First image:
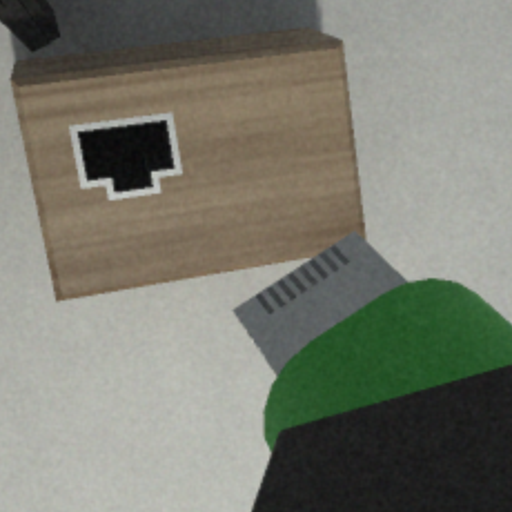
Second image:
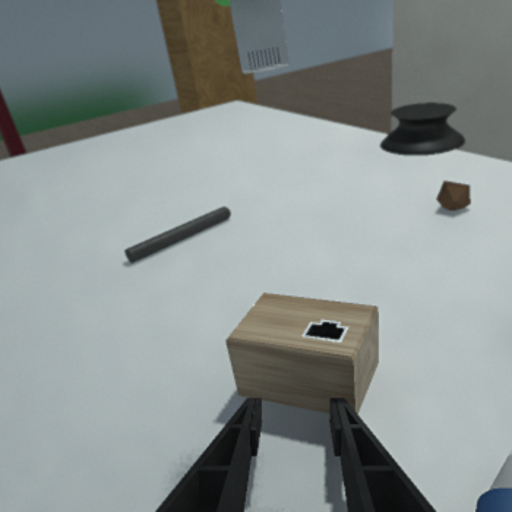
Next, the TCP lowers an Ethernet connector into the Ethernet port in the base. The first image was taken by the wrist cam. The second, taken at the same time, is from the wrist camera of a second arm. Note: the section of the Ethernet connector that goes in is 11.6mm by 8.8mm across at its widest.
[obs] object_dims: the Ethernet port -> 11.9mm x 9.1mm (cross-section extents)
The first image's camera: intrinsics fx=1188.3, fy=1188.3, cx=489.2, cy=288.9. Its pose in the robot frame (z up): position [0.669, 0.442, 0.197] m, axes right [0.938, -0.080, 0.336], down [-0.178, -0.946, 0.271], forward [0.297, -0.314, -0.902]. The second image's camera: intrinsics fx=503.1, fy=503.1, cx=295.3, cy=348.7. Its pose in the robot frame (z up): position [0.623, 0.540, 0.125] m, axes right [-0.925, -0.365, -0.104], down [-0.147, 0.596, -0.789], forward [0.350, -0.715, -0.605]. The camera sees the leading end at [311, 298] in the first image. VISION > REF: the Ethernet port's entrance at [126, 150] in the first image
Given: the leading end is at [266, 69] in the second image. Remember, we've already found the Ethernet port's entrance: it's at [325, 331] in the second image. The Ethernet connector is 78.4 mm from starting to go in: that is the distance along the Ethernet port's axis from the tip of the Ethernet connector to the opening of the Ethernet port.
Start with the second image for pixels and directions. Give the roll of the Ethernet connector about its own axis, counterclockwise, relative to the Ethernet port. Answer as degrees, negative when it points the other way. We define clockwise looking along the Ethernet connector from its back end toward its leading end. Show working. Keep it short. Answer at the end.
Across its leading end, its midline runs from [243, 73] to [289, 64]
Matched to the Ethernet port, that would run from [246, 73] to [287, 64]
So it's rolled about 23° counterclockwise
Final answer: +23
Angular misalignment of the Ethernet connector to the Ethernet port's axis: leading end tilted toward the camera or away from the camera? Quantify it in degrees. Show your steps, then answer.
If it were straight, the Ethernet connector would be seen about 82° from end-on
It's seen about 94° from end-on
Its back end leans 94 - 82 = 12° away from the camera, so its leading end points toward the camera
Final answer: toward, 12°
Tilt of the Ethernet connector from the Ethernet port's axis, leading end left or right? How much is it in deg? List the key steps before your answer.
Leading end at [266, 69]
10 mm back along its center line: [258, 21]
If it were straight, that would be at [260, 21]
The difference has a component of 2.1 px left
At about 4.21 px/mm, that's 2.1 / 4.21 = 0.5 mm
Its back end leans asin(0.5 / 10) = 3° that way, so its leading end points right
Final answer: right, 3°
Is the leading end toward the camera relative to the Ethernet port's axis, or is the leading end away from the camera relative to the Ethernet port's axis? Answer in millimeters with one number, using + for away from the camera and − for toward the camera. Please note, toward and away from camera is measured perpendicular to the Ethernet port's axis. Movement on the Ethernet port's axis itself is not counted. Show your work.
Leading end at [266, 69], Ethernet port at [325, 331]
Gap along the axis ≈ 78.4 mm
Pushed straight in, it lands at [298, 327]
Its miss has a component of 7.7 px away from the camera
Scale that way ≈ 1.71 px/mm
Offset = 7.7 / 1.71 = 4.5 mm
Final answer: +4.5
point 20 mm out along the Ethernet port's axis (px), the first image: [136, 177]
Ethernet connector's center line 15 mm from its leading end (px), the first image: [383, 383]
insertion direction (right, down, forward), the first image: [-0.34, -0.27, 0.90]
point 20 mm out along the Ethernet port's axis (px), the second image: [320, 279]
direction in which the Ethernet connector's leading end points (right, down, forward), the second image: [0.16, 0.89, 0.43]
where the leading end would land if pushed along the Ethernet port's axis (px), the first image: [199, 144]
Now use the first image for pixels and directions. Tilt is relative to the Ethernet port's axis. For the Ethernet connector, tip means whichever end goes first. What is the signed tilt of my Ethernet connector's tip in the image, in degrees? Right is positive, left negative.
-8°
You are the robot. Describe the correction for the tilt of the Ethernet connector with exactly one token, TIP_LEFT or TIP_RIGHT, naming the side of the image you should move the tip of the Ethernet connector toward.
TIP_RIGHT
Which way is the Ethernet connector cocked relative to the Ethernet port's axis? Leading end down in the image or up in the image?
up
